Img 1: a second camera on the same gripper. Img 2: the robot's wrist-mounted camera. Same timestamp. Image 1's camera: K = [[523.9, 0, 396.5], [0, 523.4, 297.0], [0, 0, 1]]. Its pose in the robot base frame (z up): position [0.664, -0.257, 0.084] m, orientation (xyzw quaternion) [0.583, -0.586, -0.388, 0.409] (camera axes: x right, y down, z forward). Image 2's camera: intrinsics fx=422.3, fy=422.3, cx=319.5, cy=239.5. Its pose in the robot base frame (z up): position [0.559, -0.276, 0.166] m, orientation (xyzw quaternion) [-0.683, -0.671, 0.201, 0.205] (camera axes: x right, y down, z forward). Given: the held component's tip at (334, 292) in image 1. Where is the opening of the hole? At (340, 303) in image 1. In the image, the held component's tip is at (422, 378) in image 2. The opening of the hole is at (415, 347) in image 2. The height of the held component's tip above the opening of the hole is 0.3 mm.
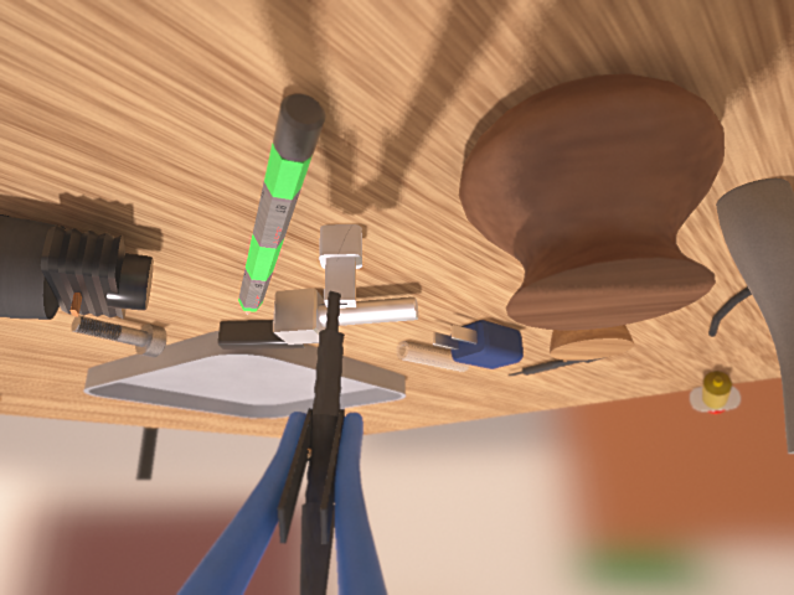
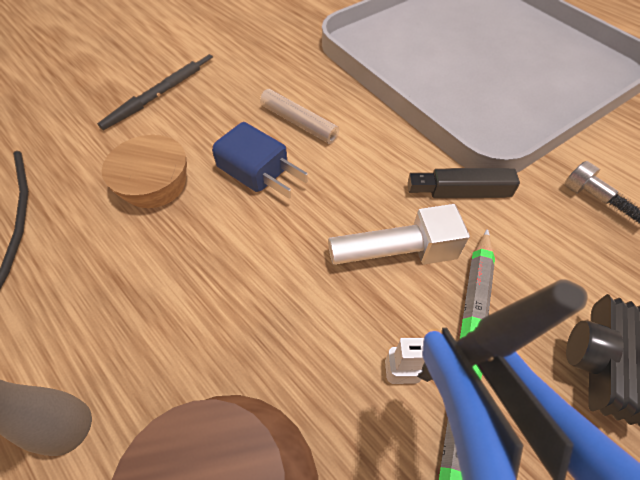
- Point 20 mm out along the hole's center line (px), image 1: (339, 366)
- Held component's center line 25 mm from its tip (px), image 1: (328, 372)
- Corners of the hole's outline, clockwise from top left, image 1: (333, 303), (347, 302), (347, 304), (334, 305)
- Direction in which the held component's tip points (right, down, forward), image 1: [0.00, -0.87, 0.48]
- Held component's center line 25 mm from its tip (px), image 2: (445, 364)
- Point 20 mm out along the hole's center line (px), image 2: (427, 325)
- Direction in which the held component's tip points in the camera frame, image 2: [-0.04, 0.44, 0.90]
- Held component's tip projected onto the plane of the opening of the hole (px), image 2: (422, 378)
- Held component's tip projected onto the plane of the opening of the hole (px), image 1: (334, 291)
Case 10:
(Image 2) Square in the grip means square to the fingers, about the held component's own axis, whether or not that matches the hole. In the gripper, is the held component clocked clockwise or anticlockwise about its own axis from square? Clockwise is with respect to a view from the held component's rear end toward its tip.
Clockwise
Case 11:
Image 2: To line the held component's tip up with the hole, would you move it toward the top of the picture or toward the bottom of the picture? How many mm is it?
10.3 mm up
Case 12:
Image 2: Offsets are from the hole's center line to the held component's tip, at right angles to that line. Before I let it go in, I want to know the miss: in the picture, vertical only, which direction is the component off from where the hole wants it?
Down
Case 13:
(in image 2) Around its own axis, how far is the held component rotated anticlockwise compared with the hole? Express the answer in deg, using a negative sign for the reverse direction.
-28
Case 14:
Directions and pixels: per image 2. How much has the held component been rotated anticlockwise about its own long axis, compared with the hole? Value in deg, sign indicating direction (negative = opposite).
-28
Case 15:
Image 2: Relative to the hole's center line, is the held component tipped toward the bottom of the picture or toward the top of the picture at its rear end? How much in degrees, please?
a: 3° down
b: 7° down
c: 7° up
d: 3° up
b
